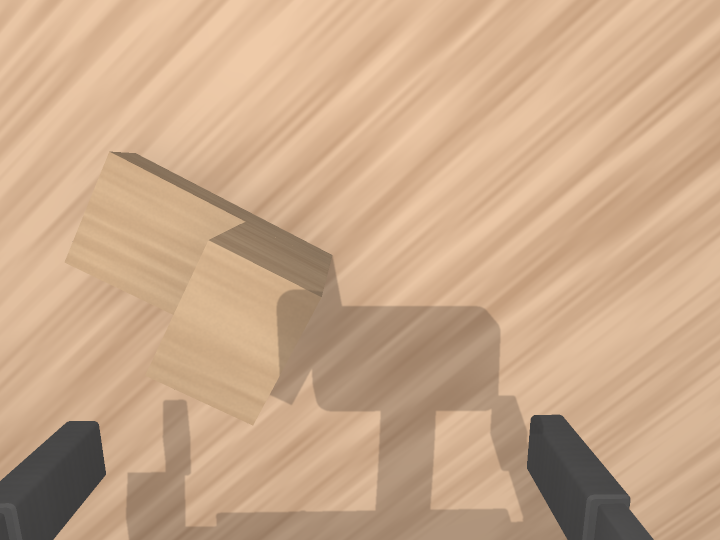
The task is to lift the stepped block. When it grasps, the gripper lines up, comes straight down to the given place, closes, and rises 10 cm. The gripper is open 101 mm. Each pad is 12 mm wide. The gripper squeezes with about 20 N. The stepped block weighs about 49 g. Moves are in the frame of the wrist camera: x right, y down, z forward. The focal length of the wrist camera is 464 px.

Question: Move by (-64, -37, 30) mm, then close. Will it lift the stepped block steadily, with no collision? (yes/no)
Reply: no
